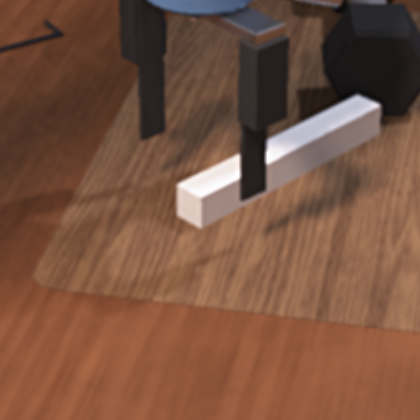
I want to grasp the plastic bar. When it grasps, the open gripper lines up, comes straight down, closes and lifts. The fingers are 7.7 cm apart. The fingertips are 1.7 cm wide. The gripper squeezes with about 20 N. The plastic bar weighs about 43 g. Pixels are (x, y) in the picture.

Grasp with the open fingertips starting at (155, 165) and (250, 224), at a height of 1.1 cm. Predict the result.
It's held firmly, and lifts cleanly.
